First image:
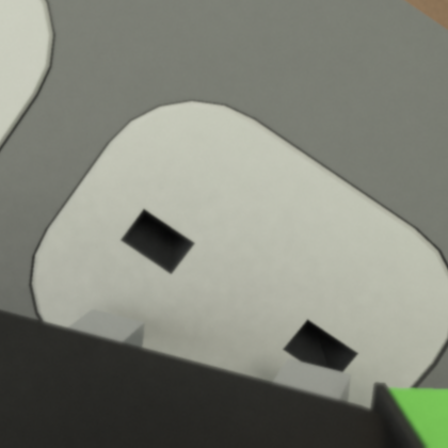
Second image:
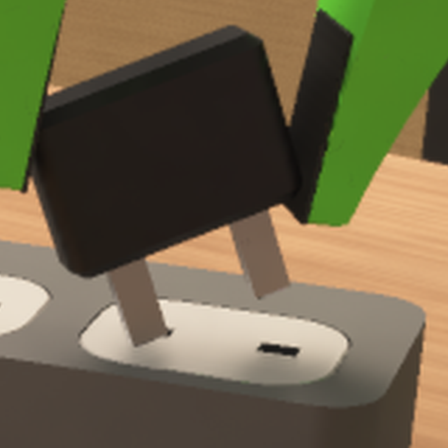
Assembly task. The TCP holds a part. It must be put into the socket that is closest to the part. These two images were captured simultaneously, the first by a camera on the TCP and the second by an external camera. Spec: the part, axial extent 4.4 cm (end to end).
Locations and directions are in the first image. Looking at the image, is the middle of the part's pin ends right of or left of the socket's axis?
left

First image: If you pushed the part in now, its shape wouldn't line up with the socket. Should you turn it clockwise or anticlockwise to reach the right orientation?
Turn it clockwise.

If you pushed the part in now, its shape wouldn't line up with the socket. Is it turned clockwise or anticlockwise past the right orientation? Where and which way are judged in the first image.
It's turned anticlockwise past it.

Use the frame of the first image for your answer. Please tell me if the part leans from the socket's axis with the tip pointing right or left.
right

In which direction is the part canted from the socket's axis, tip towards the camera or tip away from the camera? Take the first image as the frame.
away

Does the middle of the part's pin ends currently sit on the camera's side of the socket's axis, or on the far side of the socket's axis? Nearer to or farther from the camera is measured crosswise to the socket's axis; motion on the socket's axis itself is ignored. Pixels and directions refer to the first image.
far side

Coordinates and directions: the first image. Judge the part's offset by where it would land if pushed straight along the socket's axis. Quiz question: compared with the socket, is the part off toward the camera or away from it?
Away from it

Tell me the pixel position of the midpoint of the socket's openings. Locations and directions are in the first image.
[239, 296]

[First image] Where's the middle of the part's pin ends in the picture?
[213, 356]

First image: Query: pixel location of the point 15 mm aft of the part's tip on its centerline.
[165, 412]

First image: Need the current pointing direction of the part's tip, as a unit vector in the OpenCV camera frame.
[0.44, -0.08, 0.89]

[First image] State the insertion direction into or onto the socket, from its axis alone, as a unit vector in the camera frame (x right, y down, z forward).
[0.11, -0.20, 0.97]

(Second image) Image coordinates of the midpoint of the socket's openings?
[215, 340]

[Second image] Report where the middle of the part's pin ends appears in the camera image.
[209, 315]

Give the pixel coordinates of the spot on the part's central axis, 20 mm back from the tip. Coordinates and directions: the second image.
[175, 205]

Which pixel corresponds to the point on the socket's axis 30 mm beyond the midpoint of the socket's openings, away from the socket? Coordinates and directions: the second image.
[230, 168]

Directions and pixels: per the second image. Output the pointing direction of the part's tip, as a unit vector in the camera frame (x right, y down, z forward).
[0.32, 0.87, 0.38]

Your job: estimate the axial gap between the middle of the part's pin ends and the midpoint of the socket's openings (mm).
6

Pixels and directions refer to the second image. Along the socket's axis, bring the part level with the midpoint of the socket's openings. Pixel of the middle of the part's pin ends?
[206, 349]

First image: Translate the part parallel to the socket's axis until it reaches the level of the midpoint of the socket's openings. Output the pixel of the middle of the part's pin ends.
[210, 329]
